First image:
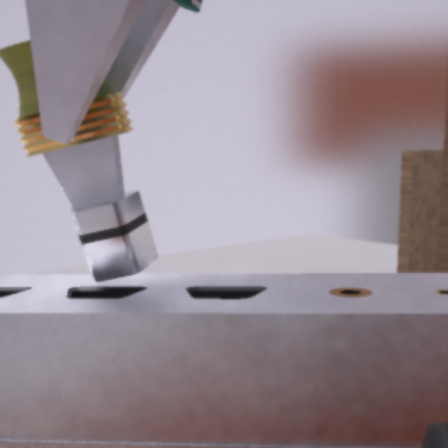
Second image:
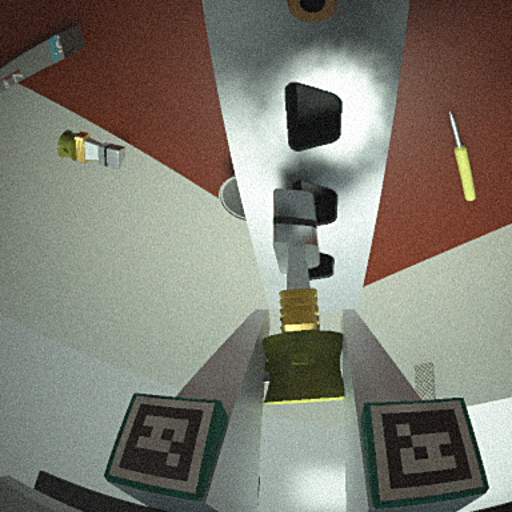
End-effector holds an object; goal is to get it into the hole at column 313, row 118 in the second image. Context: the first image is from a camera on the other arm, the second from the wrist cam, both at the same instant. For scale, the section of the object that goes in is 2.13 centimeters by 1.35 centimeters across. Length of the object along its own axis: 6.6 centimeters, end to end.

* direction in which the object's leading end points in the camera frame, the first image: [0.23, 0.90, 0.36]
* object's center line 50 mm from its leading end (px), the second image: [303, 346]
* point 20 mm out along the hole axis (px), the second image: [307, 149]
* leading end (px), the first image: [121, 271]
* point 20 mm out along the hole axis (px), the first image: [222, 222]
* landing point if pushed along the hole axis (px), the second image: [296, 197]
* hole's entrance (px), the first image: [224, 292]

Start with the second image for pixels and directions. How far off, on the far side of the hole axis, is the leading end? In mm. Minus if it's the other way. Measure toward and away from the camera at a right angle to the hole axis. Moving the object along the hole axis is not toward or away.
32

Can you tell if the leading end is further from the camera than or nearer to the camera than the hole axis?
further
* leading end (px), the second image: [295, 205]
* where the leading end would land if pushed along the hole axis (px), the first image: [123, 287]
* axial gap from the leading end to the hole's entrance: 5 mm

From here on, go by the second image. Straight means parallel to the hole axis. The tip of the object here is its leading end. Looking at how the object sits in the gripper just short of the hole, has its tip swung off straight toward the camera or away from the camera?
Its tip has swung 10° toward the camera.

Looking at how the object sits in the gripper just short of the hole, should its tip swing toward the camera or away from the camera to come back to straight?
Its tip should swing 10° away from the camera.

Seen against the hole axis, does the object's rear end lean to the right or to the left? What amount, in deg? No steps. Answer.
right, 10°

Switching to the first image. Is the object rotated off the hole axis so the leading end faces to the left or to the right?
right

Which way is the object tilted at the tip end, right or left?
Right
